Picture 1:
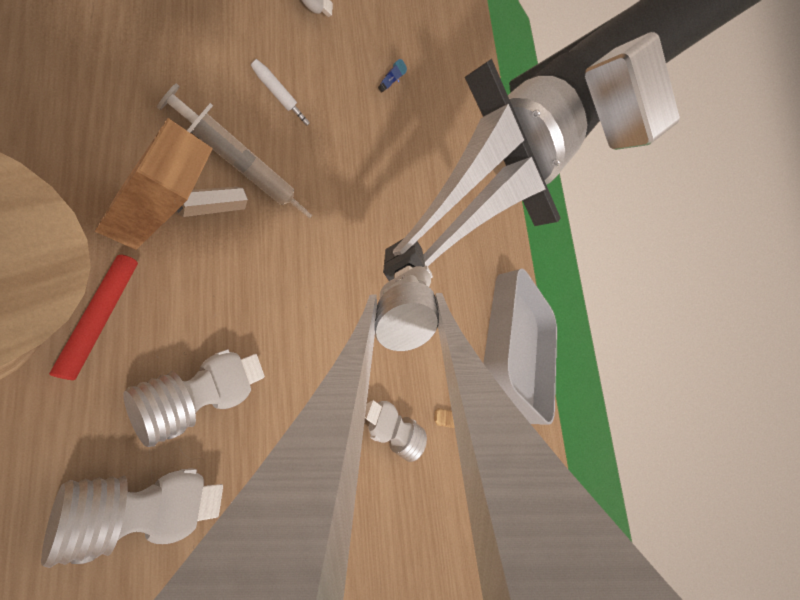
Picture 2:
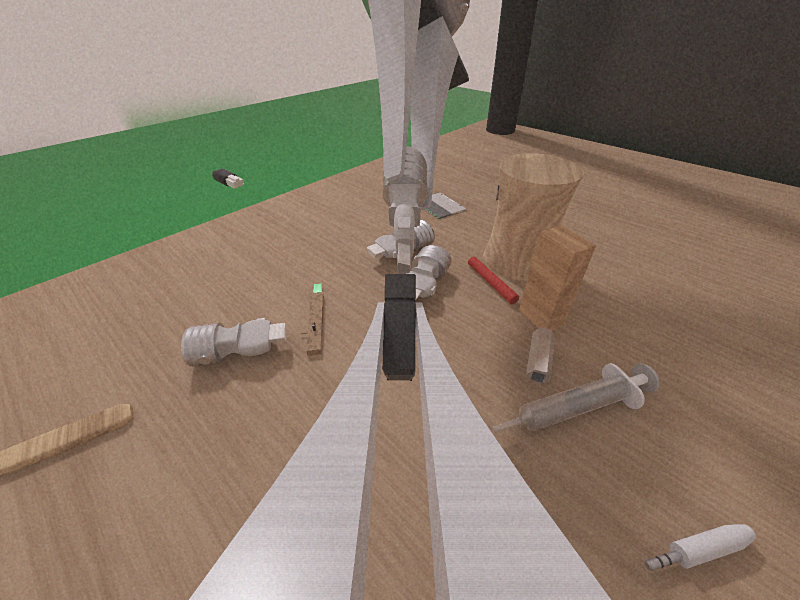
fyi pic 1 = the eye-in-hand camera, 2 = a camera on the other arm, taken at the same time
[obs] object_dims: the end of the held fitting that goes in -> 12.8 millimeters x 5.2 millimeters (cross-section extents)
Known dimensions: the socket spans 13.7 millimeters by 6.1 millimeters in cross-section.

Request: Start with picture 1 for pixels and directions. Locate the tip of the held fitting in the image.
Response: [404, 273]
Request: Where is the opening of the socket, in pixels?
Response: [404, 271]
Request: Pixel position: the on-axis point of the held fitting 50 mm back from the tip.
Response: [406, 323]
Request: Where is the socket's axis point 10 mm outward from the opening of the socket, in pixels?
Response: [405, 278]
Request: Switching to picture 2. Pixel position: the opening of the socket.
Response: [400, 283]
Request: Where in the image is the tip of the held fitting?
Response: [404, 269]
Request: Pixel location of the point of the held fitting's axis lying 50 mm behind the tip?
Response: [405, 170]
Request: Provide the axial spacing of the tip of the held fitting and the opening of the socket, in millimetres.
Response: 6.2 mm
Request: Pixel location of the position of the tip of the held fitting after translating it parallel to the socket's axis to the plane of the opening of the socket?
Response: [403, 282]
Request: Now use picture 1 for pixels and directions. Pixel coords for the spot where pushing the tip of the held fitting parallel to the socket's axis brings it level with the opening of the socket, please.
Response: [404, 269]
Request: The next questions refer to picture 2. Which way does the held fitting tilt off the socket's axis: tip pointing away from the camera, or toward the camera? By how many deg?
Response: 0°
